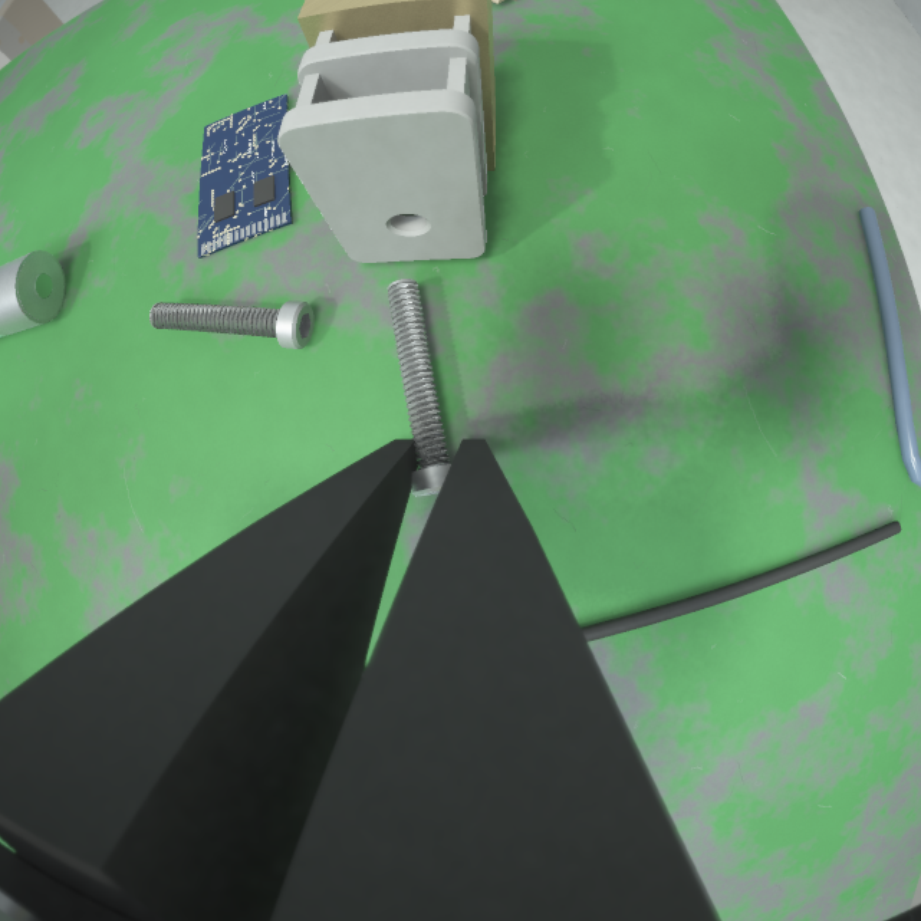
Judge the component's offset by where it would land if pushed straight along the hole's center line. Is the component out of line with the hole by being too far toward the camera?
No
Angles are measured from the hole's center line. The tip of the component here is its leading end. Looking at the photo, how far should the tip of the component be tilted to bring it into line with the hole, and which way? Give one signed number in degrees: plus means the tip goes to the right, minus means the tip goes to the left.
11°
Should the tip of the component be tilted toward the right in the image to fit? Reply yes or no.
yes
